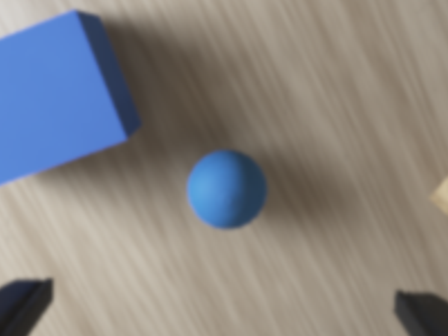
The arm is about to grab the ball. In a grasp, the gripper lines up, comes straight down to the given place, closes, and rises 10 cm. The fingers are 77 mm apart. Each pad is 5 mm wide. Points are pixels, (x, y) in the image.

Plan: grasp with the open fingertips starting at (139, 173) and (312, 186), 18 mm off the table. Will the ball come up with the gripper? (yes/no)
yes
